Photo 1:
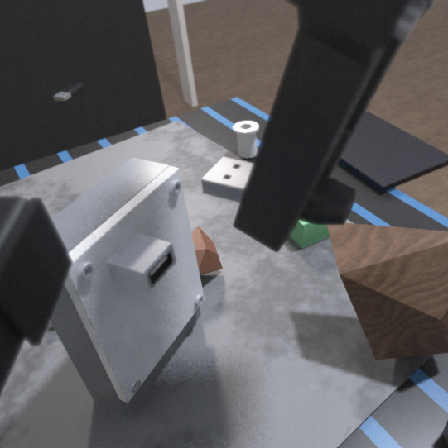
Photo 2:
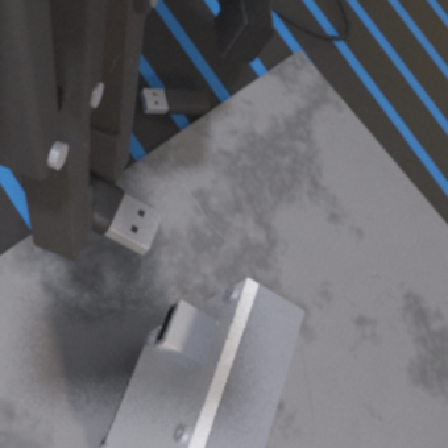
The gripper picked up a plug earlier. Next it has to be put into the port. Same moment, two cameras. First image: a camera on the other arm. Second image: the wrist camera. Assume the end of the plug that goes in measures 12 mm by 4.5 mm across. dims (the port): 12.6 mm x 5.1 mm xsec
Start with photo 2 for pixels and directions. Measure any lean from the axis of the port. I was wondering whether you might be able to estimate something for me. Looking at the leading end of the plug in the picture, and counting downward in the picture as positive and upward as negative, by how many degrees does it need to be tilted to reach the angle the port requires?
+2°
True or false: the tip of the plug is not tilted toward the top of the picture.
False
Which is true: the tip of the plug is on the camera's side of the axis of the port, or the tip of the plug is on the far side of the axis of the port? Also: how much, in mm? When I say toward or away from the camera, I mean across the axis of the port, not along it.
Camera's side, 39 mm
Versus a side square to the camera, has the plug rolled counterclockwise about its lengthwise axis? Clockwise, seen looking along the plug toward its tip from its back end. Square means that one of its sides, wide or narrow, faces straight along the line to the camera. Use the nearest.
Yes
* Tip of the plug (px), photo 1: (212, 174)
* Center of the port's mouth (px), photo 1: (161, 267)
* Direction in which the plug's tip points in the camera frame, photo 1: [-0.92, -0.25, 0.30]
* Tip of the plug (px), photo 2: (153, 234)
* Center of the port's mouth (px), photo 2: (165, 323)
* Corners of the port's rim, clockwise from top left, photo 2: (168, 309), (175, 305), (162, 338), (155, 341)
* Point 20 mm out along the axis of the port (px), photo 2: (114, 294)
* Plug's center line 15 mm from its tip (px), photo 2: (104, 207)
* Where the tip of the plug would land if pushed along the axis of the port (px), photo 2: (236, 283)
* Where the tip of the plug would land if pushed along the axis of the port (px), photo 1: (130, 156)
